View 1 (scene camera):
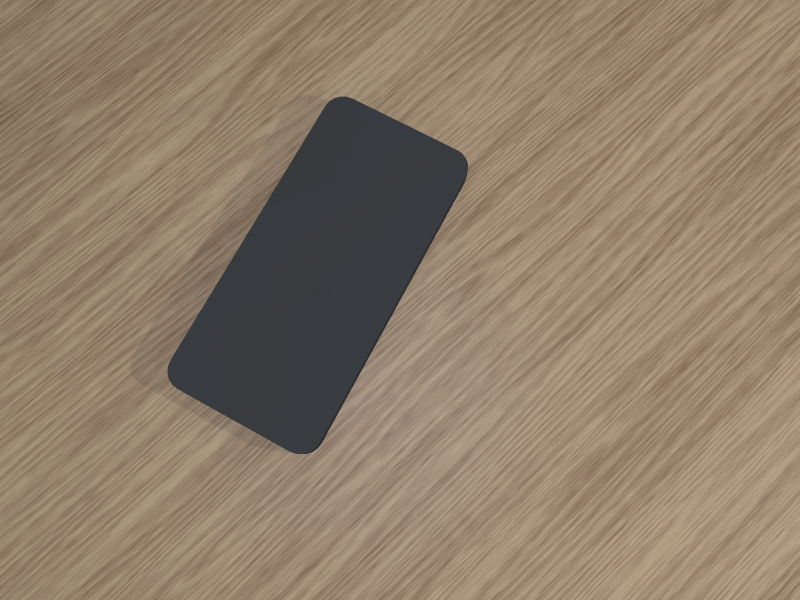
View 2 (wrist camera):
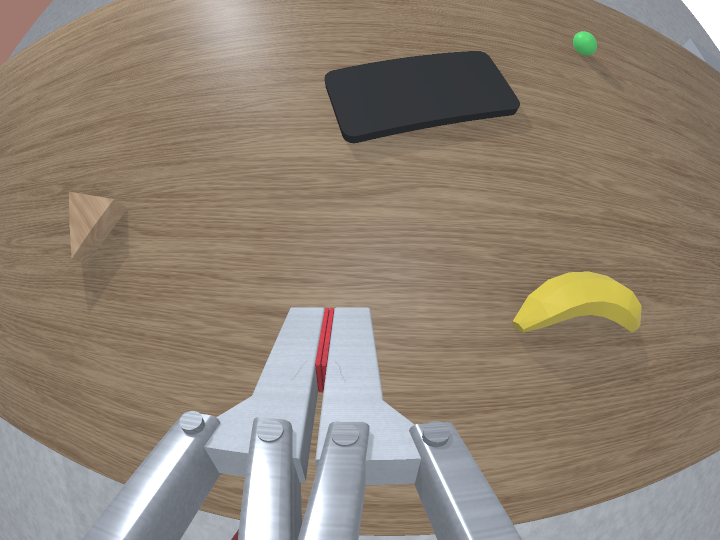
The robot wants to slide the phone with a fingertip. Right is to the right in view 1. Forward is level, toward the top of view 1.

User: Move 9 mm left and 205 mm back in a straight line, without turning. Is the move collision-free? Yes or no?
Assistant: Yes
